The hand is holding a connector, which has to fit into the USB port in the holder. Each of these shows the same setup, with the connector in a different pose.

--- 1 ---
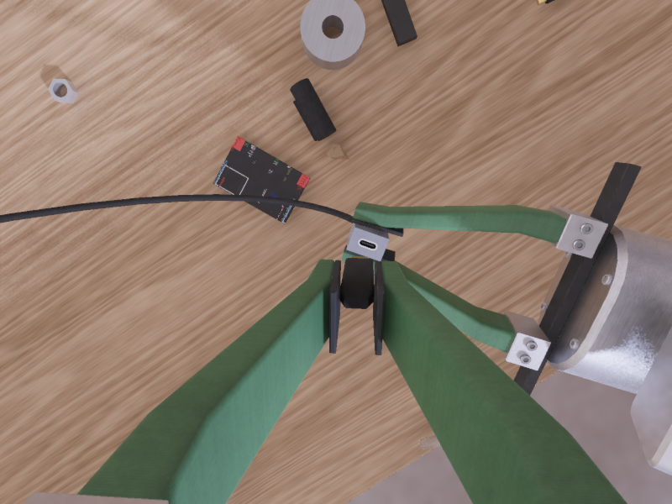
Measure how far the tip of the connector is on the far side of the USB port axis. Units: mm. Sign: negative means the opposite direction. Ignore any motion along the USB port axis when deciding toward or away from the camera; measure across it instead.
-1.0
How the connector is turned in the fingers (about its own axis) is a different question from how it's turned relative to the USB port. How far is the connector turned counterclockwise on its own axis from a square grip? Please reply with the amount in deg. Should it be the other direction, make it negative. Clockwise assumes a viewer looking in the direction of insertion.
0
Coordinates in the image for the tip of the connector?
(359, 258)

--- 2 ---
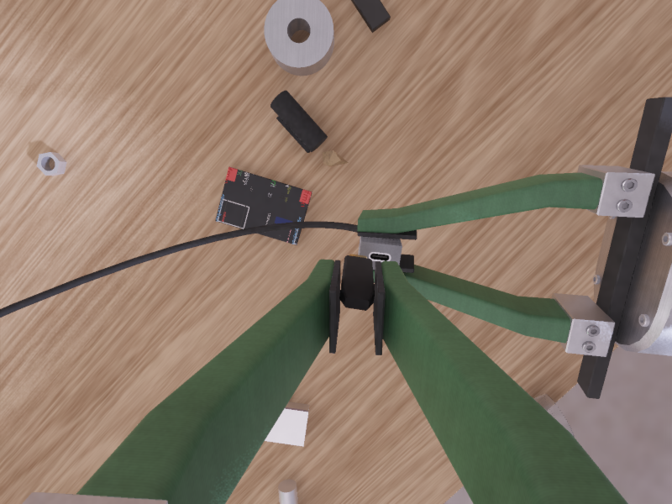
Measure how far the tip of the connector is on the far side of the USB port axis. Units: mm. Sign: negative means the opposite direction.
-1.2
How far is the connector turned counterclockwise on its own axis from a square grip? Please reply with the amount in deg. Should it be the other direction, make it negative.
-7
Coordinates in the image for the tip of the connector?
(358, 257)

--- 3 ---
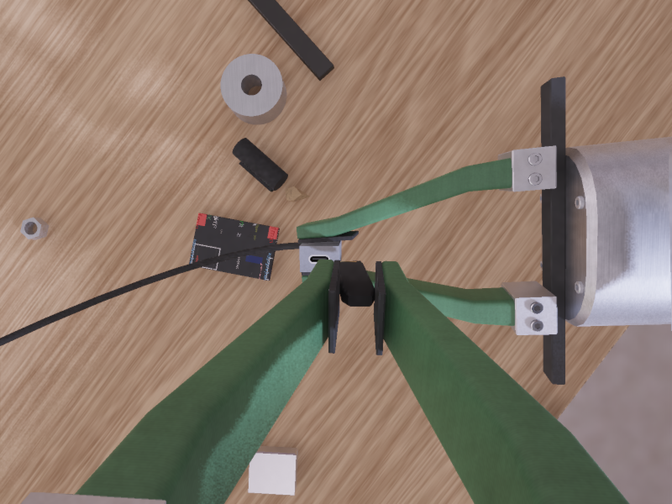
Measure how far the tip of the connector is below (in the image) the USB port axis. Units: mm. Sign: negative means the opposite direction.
0.5
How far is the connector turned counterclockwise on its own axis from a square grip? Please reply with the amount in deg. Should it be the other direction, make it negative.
0
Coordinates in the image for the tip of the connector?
(347, 263)
